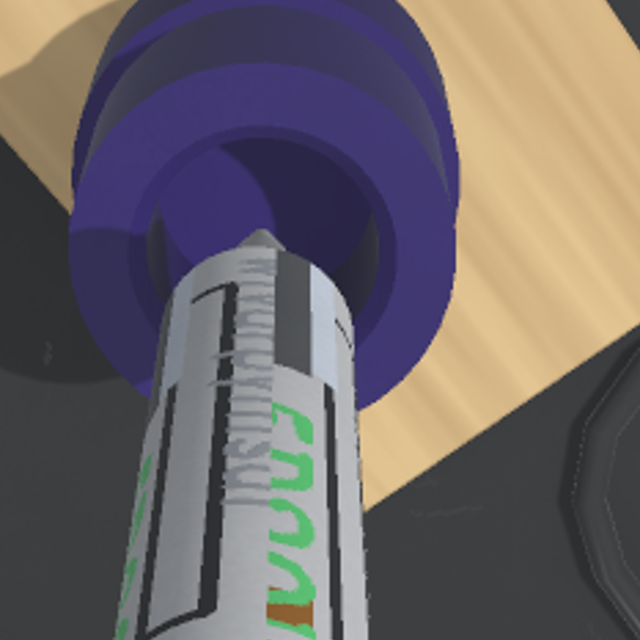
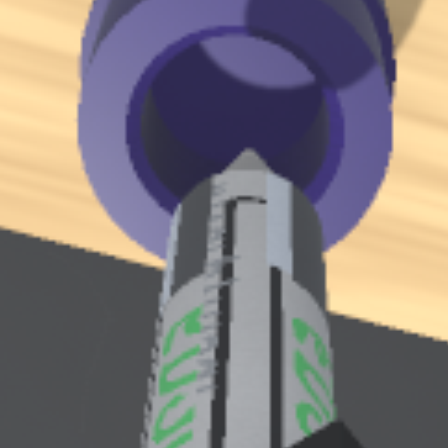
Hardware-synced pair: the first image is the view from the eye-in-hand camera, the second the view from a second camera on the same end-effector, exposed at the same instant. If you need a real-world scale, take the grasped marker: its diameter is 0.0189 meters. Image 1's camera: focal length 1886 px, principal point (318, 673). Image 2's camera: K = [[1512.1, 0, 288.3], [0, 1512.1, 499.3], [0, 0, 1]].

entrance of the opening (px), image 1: (262, 259)
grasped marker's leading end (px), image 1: (261, 236)
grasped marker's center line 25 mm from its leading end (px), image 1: (257, 328)
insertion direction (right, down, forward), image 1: [-0.01, -0.55, 0.83]
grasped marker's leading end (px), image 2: (249, 156)
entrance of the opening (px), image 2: (235, 135)
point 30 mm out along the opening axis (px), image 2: (230, 226)
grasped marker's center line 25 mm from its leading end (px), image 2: (246, 232)
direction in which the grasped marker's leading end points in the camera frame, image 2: [-0.01, -0.57, 0.82]
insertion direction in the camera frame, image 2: [-0.01, -0.57, 0.82]
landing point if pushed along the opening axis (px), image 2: (249, 152)
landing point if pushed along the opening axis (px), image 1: (261, 232)
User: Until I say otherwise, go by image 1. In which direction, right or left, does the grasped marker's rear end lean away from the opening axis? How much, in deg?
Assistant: 0.2 degrees right
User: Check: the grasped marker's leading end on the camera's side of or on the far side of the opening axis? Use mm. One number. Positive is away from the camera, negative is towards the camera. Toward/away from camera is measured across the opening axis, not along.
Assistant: -3.1
